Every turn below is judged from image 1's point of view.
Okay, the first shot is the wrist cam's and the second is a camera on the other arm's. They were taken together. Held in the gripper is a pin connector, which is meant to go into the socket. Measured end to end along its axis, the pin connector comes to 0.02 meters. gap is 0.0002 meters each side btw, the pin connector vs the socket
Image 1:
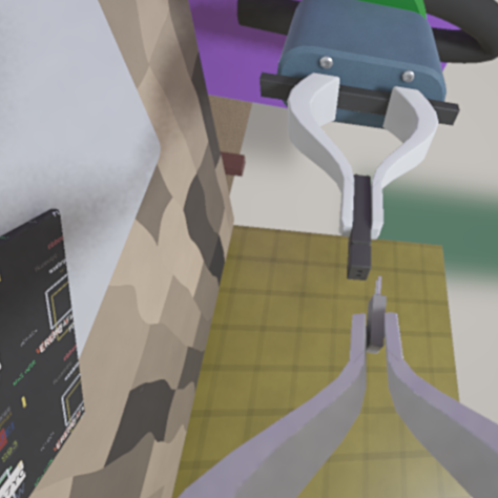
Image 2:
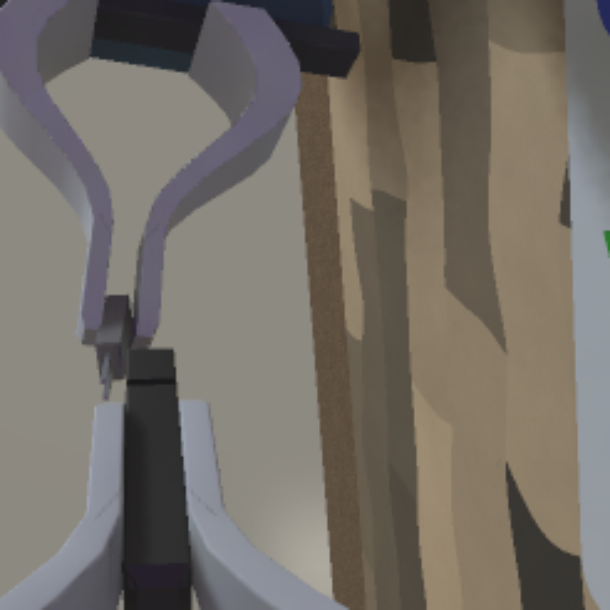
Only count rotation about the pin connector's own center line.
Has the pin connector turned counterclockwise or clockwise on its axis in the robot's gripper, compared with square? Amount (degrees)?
Clockwise, 16°
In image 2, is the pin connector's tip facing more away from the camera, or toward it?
Toward
